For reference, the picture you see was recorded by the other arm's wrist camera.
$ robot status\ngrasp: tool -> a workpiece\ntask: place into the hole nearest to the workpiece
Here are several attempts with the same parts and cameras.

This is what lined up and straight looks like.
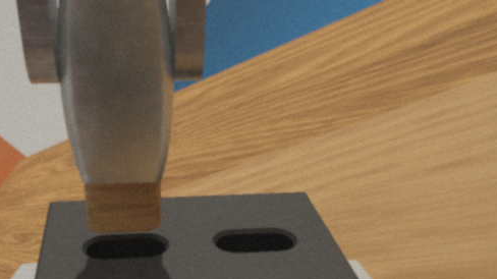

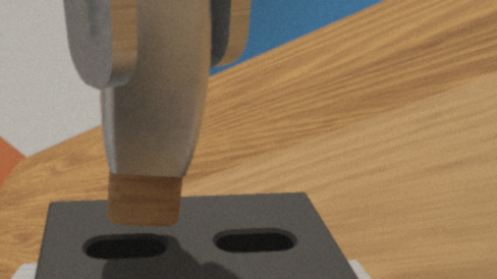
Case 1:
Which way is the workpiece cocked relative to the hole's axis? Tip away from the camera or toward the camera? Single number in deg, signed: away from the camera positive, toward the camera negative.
-5

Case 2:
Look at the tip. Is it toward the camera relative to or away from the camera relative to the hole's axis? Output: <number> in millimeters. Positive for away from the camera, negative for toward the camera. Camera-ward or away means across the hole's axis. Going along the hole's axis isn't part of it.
+3

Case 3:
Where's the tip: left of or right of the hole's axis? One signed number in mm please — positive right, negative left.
+4

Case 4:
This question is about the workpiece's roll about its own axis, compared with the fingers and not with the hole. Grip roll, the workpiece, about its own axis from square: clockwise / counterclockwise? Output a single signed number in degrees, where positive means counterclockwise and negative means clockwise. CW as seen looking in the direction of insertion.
-29

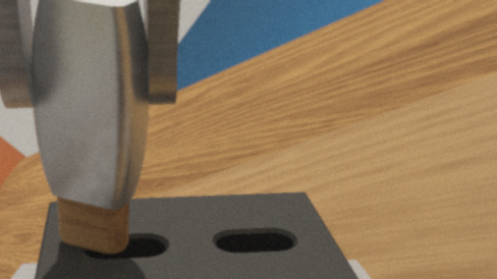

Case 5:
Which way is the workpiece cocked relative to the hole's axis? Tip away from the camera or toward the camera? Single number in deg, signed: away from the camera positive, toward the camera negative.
+3

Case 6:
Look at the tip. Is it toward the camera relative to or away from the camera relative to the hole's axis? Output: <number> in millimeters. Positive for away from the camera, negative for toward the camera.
+2

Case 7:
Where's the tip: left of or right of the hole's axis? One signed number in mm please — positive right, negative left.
-6

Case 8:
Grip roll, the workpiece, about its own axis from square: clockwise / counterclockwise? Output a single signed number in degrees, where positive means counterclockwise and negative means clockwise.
-25

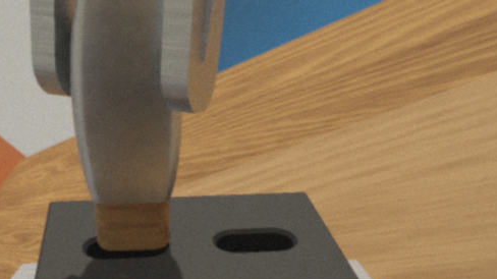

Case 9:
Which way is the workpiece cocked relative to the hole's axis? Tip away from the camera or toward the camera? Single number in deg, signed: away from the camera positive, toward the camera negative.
0

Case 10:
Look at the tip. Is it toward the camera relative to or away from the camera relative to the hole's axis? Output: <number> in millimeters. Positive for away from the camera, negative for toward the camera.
+1

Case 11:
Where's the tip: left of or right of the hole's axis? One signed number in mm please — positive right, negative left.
+2

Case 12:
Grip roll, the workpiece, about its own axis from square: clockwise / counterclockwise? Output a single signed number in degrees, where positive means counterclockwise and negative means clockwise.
+26

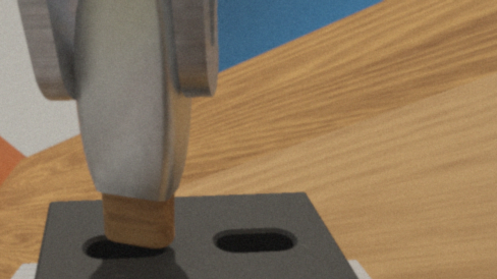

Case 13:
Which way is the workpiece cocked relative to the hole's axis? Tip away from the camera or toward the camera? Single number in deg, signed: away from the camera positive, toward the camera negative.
0

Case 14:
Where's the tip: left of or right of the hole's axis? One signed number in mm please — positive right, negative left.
+3

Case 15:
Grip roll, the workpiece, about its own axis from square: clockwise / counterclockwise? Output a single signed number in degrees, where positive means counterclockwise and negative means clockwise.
-9

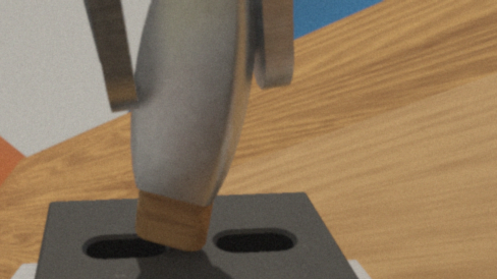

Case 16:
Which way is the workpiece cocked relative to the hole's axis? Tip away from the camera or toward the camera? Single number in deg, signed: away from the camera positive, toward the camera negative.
+2

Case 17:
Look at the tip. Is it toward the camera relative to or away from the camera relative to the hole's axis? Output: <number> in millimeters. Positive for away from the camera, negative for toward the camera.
-2

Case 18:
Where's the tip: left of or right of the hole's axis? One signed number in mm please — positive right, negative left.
+9

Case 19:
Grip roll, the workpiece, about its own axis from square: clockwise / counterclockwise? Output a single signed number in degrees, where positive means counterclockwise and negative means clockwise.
-23

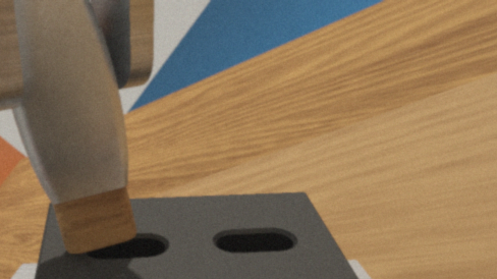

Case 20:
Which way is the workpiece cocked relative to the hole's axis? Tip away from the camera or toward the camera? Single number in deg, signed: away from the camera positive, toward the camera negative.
-11

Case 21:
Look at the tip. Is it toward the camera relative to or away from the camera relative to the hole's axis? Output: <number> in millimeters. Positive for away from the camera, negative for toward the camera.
-1

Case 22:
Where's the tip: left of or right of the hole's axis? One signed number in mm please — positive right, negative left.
-5

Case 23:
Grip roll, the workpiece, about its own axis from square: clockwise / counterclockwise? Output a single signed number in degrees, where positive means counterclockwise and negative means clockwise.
-18
